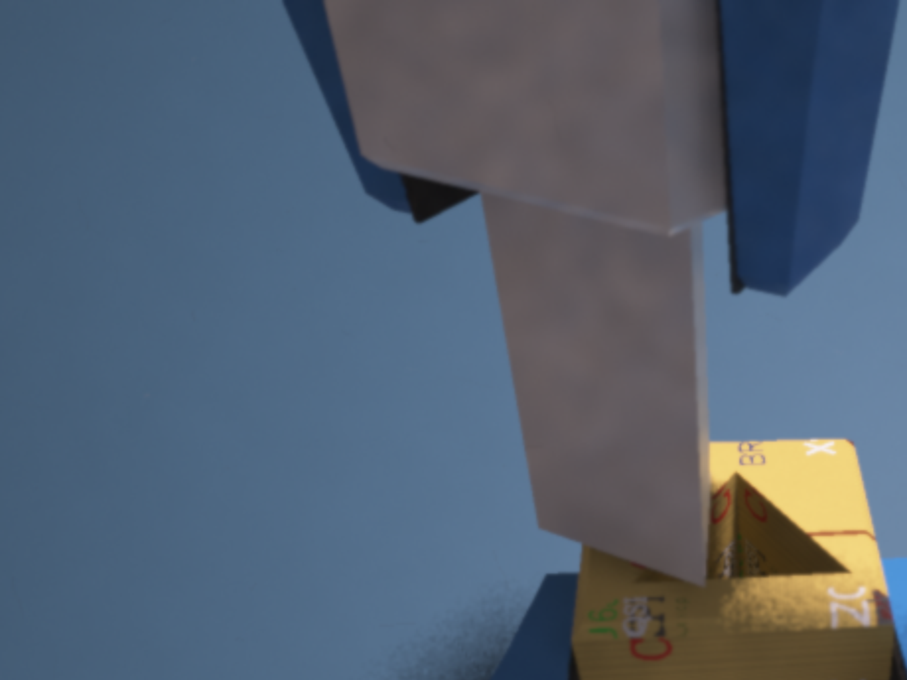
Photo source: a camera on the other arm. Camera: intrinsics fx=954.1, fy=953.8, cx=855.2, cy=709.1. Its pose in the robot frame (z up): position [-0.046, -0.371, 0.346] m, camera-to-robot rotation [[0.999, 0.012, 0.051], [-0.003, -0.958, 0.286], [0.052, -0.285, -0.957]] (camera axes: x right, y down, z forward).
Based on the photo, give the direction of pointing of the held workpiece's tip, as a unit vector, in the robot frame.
[-0.03, -0.51, -0.86]

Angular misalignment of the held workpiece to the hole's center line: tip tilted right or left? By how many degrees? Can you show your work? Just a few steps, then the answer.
Tip at [652, 530]
50 mm back along its center line: [613, 51]
If it were straight, that would be at [588, 60]
The difference has a component of 24.8 px right
At about 11.58 px/mm, that's 24.8 / 11.58 = 2.1 mm
Its back end leans asin(2.1 / 50) = 2° that way, so its tip points left
Final answer: left, 2°

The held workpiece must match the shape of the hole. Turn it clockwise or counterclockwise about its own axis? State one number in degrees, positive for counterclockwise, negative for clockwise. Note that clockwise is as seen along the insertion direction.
33

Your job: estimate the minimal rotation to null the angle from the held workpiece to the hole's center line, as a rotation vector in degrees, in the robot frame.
[5, -2, 1]

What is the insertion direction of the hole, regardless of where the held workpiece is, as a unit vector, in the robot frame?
[0.00, -0.44, -0.90]

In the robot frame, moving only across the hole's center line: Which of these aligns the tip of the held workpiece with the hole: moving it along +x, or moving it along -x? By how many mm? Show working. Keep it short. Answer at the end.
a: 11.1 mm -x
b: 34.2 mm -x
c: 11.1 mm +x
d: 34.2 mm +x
Move right ≈ 11.0 mm, along [0.99, 0.13, -0.06]
Move farther from the camera ≈ -1.2 mm, along [-0.14, 0.89, -0.44]
x: 11.0 × 0.99 + -1.2 × -0.14 = 11.1 mm
Final answer: c

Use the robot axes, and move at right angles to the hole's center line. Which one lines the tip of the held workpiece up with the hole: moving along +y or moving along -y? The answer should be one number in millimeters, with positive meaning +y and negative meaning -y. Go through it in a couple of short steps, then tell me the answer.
Move right ≈ 11.0 mm, along [0.99, 0.13, -0.06]
Move farther from the camera ≈ -1.2 mm, along [-0.14, 0.89, -0.44]
y: 11.0 × 0.13 + -1.2 × 0.89 = 0.4 mm
Final answer: 0.4

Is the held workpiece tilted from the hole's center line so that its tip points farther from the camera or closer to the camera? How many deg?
closer, 4°

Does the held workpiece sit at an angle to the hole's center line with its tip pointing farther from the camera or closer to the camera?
closer

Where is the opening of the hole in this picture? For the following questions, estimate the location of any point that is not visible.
[741, 539]

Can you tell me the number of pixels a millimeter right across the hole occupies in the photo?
7.9

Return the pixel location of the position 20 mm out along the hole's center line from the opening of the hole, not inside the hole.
[733, 394]

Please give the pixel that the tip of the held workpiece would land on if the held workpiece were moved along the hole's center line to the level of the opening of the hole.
[653, 539]

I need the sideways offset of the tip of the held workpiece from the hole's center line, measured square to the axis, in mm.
11.0 mm
